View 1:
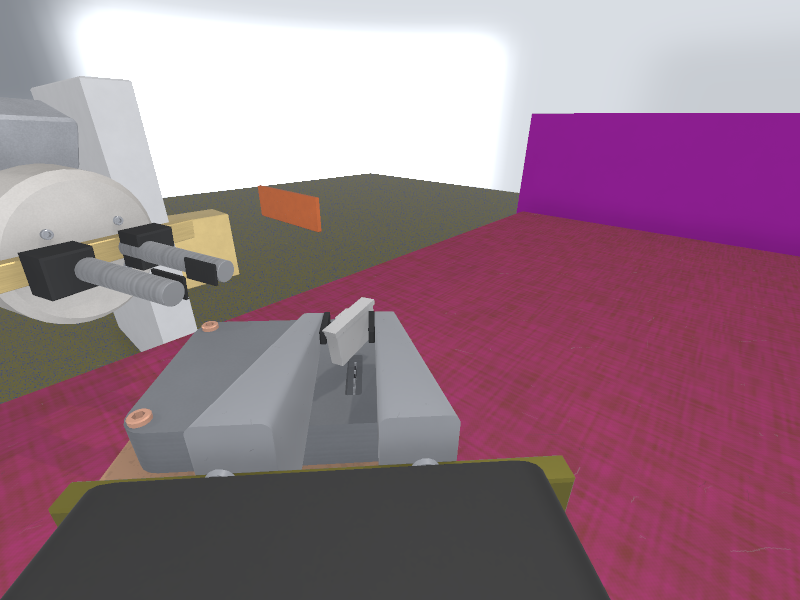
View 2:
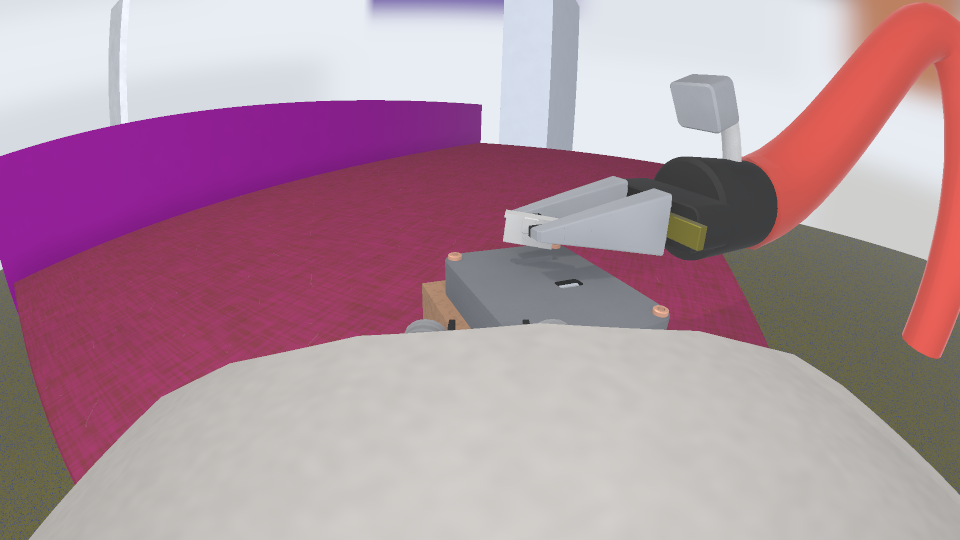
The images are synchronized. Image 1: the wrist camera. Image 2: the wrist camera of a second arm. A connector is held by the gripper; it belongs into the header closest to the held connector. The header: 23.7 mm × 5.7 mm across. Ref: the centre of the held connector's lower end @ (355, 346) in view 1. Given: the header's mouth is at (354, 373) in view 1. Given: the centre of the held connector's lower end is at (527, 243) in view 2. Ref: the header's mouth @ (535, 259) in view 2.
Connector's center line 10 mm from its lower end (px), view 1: (351, 324)
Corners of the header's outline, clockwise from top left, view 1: (348, 355), (362, 354), (361, 394), (344, 395)
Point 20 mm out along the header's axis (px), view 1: (352, 326)
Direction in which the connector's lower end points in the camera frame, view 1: [0.09, 0.88, 0.47]
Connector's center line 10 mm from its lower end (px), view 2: (530, 224)
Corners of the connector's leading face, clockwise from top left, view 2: (503, 237), (551, 245), (551, 250), (502, 241)
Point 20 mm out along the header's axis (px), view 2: (539, 219)
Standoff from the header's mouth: 8.4 mm
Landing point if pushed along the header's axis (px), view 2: (526, 260)
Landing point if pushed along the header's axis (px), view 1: (356, 365)
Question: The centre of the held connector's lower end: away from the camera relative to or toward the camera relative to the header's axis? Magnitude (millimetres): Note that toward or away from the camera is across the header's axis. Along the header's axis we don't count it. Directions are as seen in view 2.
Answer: Toward, 2.1 mm
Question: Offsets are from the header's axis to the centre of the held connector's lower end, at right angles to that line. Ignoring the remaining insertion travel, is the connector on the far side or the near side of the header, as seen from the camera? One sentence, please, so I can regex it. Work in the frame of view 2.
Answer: It is on the near side.
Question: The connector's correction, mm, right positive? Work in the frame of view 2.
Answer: 4.6 mm
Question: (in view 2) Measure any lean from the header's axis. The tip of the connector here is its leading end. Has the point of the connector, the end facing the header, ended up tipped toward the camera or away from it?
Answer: Away from it
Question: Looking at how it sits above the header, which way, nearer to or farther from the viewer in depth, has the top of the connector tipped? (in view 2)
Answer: Toward the viewer
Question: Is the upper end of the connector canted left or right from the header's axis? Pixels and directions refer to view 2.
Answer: Right
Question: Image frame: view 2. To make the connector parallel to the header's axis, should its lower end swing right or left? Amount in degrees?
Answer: Right, 5°
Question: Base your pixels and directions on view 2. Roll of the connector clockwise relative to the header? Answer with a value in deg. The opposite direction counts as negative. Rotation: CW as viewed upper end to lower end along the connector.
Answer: 32
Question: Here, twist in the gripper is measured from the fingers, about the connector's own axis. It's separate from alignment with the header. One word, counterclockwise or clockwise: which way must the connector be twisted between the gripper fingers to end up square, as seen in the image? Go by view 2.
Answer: counterclockwise
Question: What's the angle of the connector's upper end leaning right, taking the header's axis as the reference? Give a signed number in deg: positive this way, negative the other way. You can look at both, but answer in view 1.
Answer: -6
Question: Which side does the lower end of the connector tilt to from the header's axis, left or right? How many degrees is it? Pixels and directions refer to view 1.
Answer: Right, 6°
